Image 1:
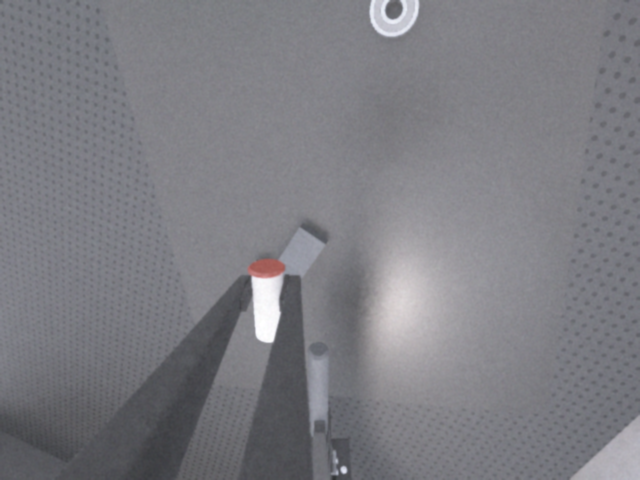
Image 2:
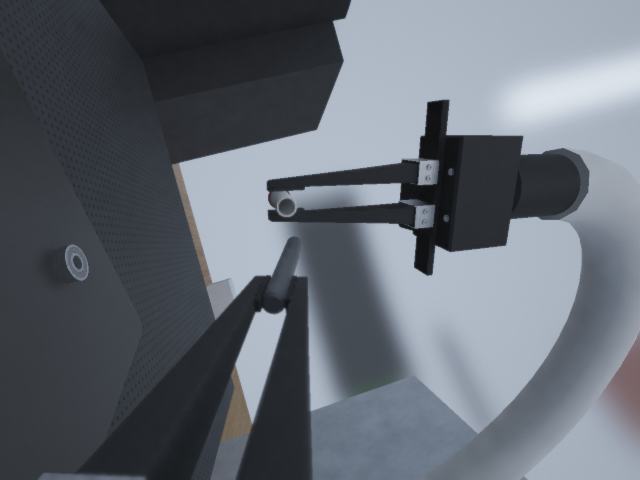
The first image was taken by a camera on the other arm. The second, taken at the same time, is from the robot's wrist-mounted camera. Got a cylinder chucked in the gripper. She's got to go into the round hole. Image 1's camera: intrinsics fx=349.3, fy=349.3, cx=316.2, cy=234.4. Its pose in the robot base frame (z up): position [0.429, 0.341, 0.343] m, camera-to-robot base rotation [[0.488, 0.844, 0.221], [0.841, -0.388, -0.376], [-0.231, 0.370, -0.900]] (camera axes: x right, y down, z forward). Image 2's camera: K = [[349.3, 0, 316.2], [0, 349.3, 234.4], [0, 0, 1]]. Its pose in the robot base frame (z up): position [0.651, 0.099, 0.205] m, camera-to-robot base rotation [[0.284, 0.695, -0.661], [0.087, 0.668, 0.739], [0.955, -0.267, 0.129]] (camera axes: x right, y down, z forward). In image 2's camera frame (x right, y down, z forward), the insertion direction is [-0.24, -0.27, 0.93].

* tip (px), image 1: (318, 349)
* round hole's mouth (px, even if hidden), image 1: (270, 333)
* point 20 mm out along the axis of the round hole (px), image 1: (272, 368)
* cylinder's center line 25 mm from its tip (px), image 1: (318, 379)
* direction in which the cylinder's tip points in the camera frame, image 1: [-0.01, -0.80, -0.60]
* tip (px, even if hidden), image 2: (294, 243)
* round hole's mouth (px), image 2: (286, 207)
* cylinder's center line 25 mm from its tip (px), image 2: (289, 257)
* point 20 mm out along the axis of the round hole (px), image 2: (292, 213)
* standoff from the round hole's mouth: 6.0 mm
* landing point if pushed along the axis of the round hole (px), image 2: (292, 240)
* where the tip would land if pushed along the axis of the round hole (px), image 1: (318, 338)

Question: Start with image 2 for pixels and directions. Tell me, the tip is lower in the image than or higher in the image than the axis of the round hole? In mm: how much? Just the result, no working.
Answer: 21.9 mm lower

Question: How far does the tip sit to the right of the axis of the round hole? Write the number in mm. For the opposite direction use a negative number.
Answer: +3.4

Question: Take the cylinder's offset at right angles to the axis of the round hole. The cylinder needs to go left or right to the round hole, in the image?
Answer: Left

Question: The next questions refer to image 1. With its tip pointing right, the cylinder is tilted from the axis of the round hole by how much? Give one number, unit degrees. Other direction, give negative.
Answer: -1
